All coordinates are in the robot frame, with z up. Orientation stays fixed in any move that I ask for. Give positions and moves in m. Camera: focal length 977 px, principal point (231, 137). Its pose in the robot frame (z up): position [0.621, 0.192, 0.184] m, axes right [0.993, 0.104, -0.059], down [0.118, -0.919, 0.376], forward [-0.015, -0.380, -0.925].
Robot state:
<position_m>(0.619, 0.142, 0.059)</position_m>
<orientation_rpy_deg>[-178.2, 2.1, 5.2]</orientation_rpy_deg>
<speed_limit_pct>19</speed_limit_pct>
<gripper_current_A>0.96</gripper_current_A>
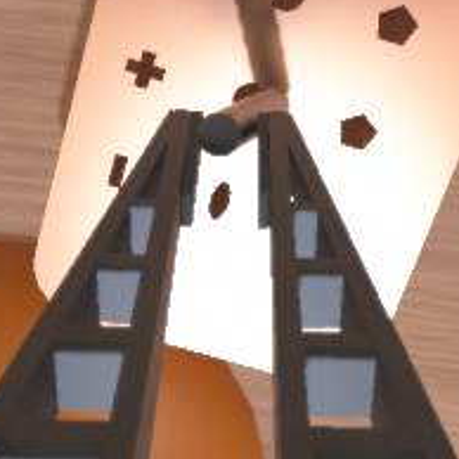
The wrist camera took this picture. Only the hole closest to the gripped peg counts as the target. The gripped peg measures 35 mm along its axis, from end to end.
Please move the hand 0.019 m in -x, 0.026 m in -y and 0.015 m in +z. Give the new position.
(0.600, 0.116, 0.074)
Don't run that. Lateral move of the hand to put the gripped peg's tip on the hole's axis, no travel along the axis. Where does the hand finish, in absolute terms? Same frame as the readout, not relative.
(0.616, 0.141, 0.059)
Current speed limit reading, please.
19%
